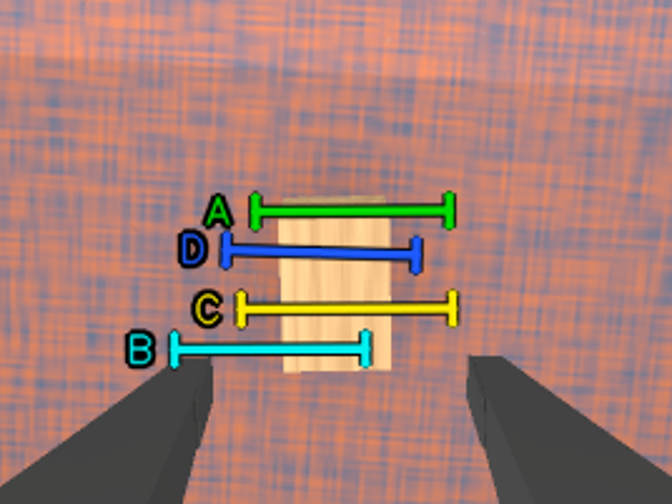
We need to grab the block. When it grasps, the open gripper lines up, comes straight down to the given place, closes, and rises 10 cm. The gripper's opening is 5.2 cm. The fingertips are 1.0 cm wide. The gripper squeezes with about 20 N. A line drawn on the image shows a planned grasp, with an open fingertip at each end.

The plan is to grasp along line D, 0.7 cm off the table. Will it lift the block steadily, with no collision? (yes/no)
yes
